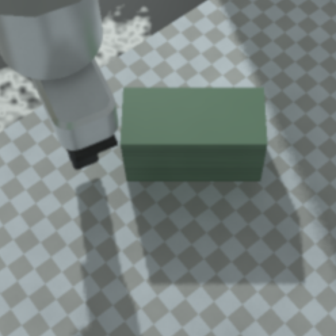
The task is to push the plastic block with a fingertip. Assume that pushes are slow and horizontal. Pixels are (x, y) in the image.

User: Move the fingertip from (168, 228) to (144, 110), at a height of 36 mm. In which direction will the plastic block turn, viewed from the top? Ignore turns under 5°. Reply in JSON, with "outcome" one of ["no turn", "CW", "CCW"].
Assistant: {"outcome": "CW"}
